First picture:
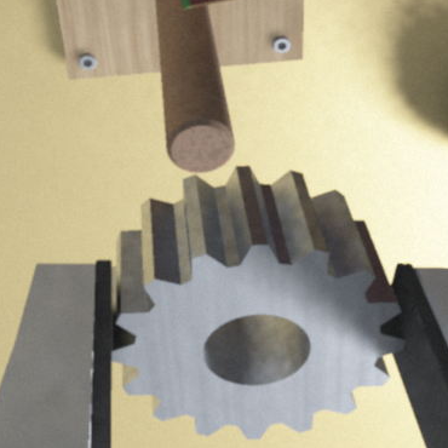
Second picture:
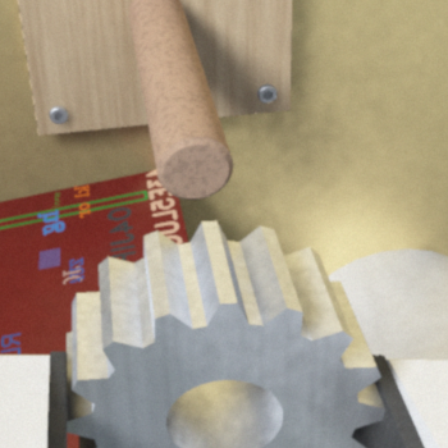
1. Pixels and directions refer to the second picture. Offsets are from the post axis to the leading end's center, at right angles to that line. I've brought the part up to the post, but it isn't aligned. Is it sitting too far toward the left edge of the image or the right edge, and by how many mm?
The left edge, 3.4 mm

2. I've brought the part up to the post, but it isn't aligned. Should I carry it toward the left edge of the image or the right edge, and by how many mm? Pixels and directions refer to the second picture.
The right edge, 3.4 mm

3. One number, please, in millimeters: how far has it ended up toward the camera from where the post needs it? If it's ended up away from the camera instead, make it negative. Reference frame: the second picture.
-2.9 mm

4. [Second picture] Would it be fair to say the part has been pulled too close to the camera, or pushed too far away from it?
pushed
